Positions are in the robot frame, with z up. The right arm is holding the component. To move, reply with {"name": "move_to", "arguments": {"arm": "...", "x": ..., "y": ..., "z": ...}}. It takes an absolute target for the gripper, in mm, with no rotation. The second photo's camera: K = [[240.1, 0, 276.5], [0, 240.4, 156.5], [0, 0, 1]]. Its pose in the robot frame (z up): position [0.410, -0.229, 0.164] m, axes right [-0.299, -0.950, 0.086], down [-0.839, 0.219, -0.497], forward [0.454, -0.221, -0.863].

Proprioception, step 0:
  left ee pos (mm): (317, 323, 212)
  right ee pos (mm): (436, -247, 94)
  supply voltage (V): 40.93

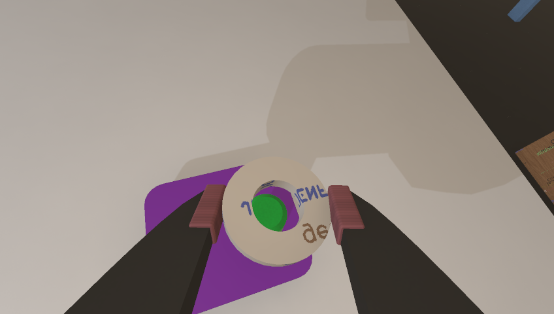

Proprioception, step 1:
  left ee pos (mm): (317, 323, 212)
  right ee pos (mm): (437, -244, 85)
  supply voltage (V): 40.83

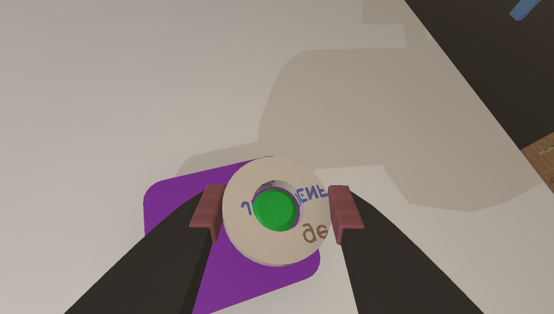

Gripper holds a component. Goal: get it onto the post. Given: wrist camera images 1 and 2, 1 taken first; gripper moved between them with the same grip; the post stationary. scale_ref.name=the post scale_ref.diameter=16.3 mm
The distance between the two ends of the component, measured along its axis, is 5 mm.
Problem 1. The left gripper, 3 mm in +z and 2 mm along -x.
{"name": "move_to", "arguments": {"arm": "left", "x": 315, "y": 323, "z": 215}}

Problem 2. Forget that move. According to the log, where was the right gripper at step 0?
(436, -247, 94)
